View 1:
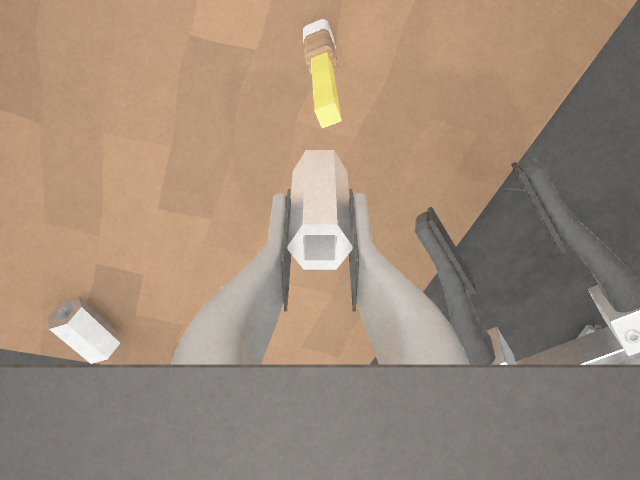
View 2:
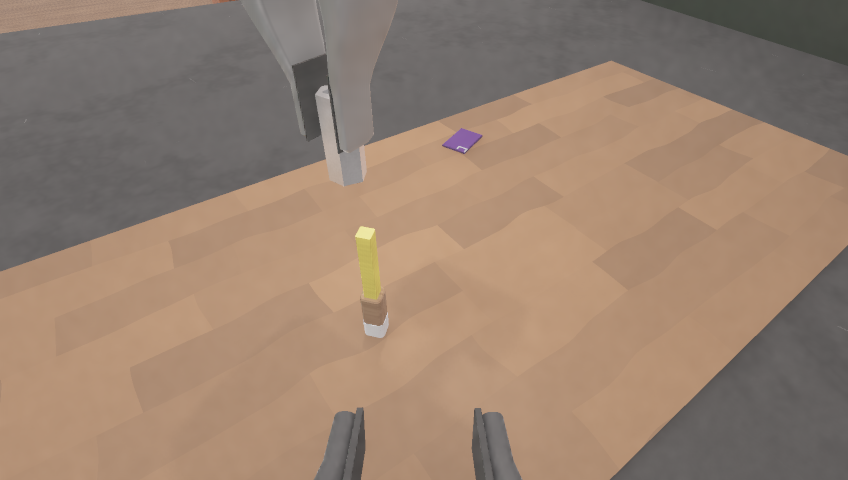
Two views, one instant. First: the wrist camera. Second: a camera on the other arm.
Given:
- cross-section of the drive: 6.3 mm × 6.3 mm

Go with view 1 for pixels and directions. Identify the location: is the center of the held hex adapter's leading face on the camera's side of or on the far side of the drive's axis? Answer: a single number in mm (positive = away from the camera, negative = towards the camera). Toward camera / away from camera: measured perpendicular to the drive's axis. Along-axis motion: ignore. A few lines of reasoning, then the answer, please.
View 1: leading end at (319, 170), drive at (328, 115)
View 2: leading end at (348, 176), drive at (365, 232)
Let g be the gap along the axis, d the offset away from view 1's camera, and s the offset to the right in view 1
s ≈ -3.7 mm
In view 1 it looks 13.0 mm out along the axis: 0.46 g + 0.89 d + 0.02 s = 13.0
In view 2 it looks 20.6 mm out along the axis: 0.73 g - 0.52 d - 0.44 s = 20.6
Solving: g = 26.6 mm, d = 0.9 mm
So: 0.9

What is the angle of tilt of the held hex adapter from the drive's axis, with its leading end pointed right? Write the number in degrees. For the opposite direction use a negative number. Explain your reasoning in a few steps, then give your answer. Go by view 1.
Leading end at (319, 170)
30 mm back along its center line: (319, 246)
If it were straight, that would be at (326, 251)
The difference has a component of 5.7 px left
At about 4.88 px/mm, that's 5.7 / 4.88 = 1.2 mm
Its tail end leans asin(1.2 / 30) = 2° that way, so its leading end points right
So: 2

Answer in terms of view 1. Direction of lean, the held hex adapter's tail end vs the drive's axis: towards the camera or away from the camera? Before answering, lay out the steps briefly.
If it were straight, the held hex adapter would be seen about 34° from end-on
It's seen about 31° from end-on
Its tail end leans 34 - 31 = 3° towards the camera, so its leading end points away from the camera
So: Towards

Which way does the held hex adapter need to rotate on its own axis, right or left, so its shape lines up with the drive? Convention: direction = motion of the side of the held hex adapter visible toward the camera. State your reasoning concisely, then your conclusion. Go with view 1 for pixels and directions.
Across its leading end, its midline runs from (294, 170) to (345, 170)
Matched to the drive, that would run from (296, 178) to (344, 162)
So it's rolled about 21° right
So: Left
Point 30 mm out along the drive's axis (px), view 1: (335, 173)
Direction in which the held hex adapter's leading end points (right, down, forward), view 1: [0.00, -0.63, 0.78]
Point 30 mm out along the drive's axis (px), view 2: (357, 170)
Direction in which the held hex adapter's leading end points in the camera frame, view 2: [0.00, 0.76, 0.66]
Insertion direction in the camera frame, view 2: [-0.01, 0.71, 0.70]
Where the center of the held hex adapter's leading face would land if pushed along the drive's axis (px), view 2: (356, 230)
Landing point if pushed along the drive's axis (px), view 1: (315, 119)

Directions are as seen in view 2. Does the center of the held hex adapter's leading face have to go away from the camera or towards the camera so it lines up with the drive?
Towards

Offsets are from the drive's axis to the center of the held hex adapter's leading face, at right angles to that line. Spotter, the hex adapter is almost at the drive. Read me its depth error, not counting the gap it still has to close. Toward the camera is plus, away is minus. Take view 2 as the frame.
-1.7 mm

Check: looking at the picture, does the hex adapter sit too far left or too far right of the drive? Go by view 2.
Too far left

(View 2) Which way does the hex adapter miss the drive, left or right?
left
